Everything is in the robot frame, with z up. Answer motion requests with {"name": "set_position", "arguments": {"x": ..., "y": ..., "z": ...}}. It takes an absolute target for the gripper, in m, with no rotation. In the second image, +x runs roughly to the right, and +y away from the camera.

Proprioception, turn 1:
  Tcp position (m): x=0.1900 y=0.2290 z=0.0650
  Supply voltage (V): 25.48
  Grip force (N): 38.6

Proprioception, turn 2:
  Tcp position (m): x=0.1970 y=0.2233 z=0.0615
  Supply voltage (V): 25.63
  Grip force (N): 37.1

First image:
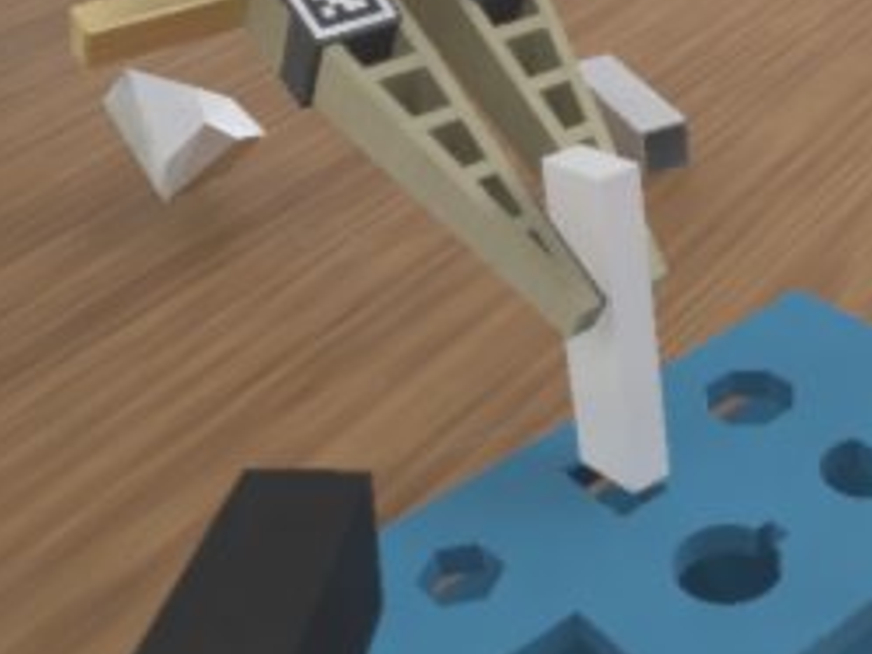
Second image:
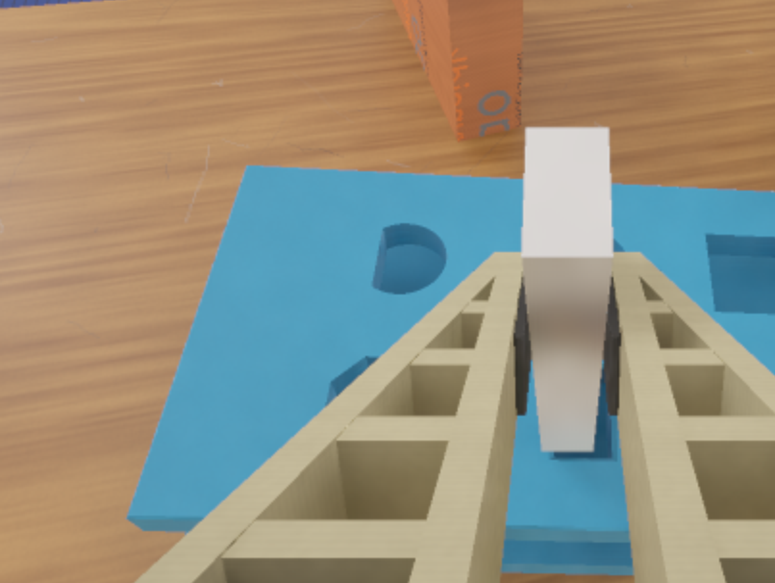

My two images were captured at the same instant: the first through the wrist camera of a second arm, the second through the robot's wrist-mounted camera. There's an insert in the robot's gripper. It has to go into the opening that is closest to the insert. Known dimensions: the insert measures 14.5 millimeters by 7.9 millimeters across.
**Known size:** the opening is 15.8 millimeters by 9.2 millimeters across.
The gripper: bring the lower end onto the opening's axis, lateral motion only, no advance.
{"name": "set_position", "arguments": {"x": 0.1996, "y": 0.2234, "z": 0.0615}}

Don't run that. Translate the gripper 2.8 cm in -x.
{"name": "set_position", "arguments": {"x": 0.1690, "y": 0.2233, "z": 0.0615}}
